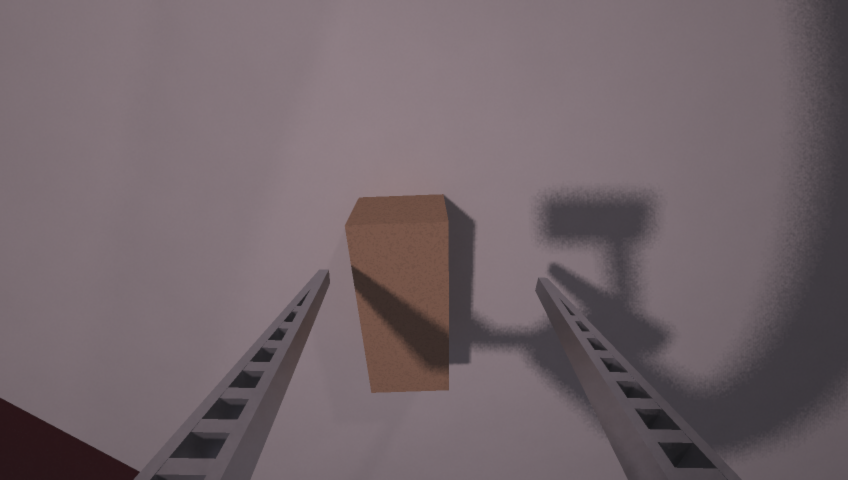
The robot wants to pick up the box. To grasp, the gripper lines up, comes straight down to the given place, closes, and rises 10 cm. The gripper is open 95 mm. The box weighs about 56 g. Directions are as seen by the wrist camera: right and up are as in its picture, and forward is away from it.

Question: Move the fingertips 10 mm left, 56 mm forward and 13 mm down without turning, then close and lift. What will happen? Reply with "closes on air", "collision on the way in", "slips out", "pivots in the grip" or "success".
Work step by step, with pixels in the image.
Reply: Open fingertips: [339, 287] and [489, 292]
Their height above the table: 10 mm
Way in: clear.
The fingers overlap it by 29 mm from their tips.
Width at the pads: 49 mm
Once gripped, the pads press on it about 5° from head-on.
Weight: about 56 g
Center of mass: [405, 297], 1 mm horizontally from the middle of where it's gripped
The pads can hold that.
Answer: success

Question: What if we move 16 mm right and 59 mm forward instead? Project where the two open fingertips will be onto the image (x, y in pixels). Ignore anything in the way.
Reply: [382, 265] and [529, 271]

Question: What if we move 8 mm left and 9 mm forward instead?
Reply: [319, 274] and [514, 281]
